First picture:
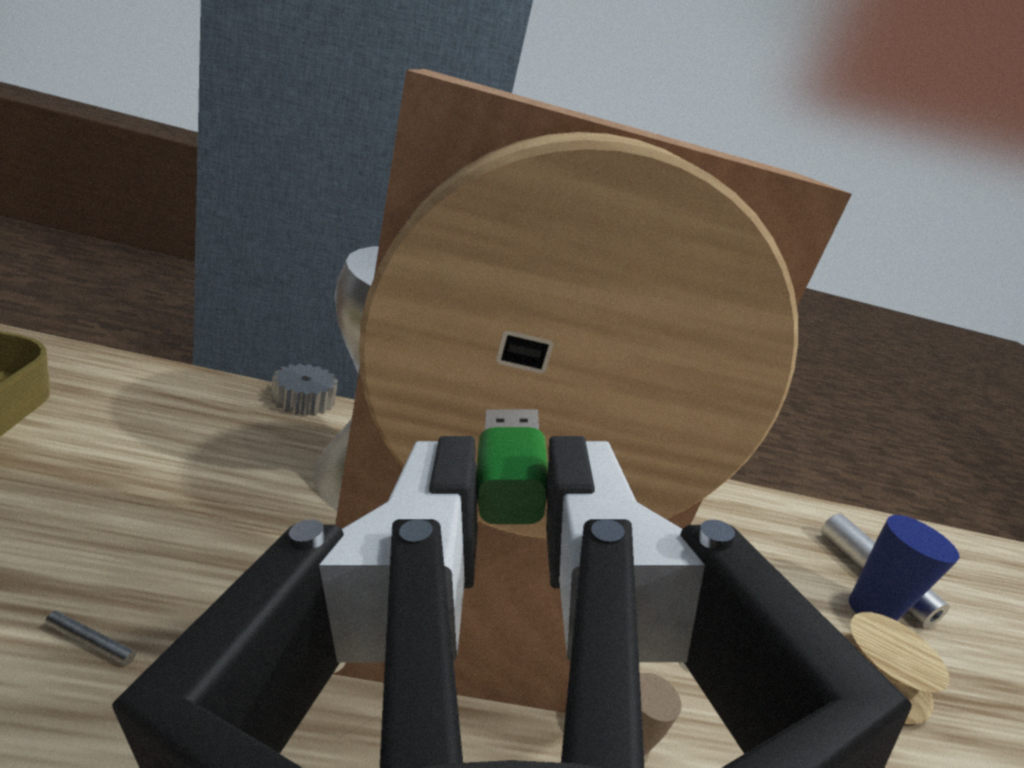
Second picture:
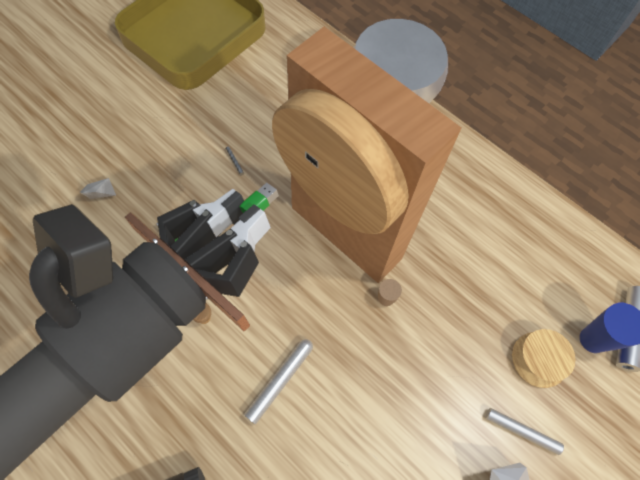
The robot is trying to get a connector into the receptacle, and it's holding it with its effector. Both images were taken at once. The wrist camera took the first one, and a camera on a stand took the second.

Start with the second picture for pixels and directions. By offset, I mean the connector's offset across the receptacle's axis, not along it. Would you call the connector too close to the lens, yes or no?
No
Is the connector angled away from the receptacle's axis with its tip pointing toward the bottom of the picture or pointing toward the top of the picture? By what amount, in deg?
0 degrees
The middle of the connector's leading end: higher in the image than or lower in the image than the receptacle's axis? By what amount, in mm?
Higher, 2.8 mm
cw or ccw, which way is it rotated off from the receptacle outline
ccw
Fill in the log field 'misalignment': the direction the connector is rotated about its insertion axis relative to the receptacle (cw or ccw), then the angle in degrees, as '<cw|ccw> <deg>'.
ccw 14
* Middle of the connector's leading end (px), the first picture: [511, 423]
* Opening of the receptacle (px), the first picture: [524, 352]
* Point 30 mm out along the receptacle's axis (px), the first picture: [527, 406]
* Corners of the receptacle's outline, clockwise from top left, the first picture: [507, 334], [549, 344], [541, 369], [500, 360]
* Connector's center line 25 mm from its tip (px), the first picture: [511, 494]
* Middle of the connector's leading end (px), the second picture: [272, 189]
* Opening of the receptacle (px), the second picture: [311, 159]
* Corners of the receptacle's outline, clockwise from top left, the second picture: [306, 152], [317, 161], [317, 167], [306, 158]
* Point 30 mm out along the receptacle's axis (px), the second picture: [283, 184]
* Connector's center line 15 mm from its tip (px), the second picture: [258, 201]
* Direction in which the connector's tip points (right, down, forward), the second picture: [0.69, -0.65, 0.31]
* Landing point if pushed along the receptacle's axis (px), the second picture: [308, 157]
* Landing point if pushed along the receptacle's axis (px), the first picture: [511, 352]
